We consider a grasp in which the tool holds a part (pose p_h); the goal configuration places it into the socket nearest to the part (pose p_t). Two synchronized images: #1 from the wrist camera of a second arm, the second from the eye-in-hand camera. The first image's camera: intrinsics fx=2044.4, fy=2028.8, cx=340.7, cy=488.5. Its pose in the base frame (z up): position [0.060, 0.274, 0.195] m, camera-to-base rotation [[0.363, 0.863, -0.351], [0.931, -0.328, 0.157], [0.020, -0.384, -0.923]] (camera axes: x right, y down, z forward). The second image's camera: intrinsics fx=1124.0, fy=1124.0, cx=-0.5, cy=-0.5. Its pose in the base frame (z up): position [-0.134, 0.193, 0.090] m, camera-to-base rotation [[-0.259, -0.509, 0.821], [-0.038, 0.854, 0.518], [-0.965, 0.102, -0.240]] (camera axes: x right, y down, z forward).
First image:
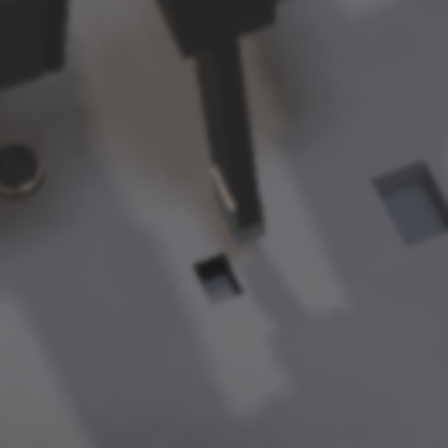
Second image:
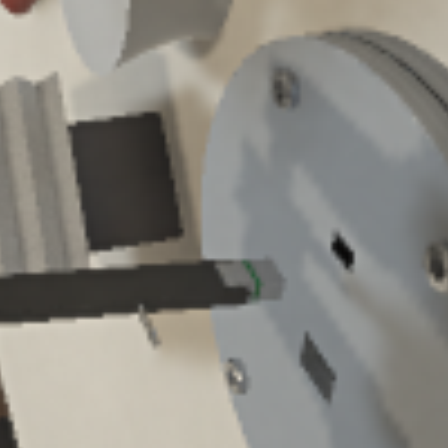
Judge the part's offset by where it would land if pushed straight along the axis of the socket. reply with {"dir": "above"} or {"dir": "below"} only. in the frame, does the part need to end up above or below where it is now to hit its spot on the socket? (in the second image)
{"dir": "above"}
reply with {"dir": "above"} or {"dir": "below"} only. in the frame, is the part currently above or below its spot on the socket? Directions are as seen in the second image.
{"dir": "below"}
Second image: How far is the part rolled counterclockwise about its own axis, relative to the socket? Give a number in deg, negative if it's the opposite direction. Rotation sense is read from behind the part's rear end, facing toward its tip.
0.0
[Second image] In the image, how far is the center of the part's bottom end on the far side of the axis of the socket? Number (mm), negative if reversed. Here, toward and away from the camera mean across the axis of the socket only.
2.1
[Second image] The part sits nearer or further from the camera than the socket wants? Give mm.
Further, 2.1 mm.
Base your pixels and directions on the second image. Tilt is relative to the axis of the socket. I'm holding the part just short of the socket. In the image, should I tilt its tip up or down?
Up
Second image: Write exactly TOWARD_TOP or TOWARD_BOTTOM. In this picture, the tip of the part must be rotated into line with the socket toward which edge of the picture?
TOWARD_TOP
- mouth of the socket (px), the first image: x=217, y=278
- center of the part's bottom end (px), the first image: x=242, y=221
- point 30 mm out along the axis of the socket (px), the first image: x=205, y=118
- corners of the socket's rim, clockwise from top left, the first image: x=191, y=264, x=224, y=252, x=244, y=293, x=211, y=305
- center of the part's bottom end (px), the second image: x=276, y=278
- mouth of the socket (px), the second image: x=342, y=251
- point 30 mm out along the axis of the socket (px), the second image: x=140, y=286
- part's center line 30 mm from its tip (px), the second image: x=67, y=294
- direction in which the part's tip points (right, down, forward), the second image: [0.97, -0.02, 0.22]
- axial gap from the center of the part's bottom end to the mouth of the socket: 9.6 mm
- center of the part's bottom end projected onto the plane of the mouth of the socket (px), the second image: x=339, y=267
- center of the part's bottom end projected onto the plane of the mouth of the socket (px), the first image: x=244, y=269
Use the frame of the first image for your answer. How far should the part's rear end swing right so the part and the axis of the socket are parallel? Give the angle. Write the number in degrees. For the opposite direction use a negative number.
2.6
